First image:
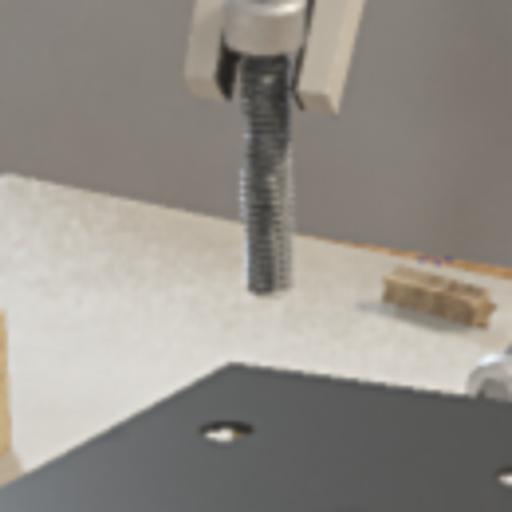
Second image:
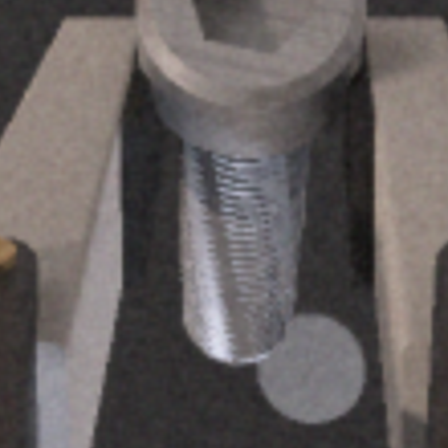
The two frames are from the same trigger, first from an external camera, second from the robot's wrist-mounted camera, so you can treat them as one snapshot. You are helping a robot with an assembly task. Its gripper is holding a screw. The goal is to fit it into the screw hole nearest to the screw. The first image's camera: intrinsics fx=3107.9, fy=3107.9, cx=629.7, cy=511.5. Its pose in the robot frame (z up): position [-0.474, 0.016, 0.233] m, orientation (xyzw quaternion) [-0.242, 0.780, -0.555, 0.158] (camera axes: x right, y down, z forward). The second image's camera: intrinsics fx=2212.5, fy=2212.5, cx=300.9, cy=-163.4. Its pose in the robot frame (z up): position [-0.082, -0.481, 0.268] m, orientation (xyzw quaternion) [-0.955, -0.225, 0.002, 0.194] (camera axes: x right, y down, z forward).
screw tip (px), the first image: (269, 288)
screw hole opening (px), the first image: (226, 429)
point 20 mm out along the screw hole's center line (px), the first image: (224, 334)
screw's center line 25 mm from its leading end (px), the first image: (267, 172)
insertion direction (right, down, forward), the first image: [-0.02, 0.94, 0.33]
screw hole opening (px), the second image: (312, 366)
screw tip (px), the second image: (237, 313)
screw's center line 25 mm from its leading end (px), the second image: (242, 206)
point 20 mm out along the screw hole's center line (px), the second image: (331, 334)
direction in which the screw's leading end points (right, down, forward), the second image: [-0.04, 0.53, 0.85]
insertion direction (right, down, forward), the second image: [-0.08, 0.37, 0.92]
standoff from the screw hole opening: 30.3 mm
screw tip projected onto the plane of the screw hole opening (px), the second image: (220, 364)
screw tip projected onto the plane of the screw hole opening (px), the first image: (271, 432)
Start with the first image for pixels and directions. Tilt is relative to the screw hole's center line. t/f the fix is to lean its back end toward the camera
false
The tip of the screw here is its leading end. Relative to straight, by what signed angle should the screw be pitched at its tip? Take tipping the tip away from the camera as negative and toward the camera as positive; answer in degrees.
+10°
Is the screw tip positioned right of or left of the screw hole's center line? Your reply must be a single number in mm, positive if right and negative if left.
9.1
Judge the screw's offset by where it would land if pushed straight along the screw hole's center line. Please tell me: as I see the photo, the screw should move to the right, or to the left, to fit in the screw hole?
To the left
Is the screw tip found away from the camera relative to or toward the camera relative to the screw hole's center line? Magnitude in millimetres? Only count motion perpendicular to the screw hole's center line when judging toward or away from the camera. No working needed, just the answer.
2.5 mm toward
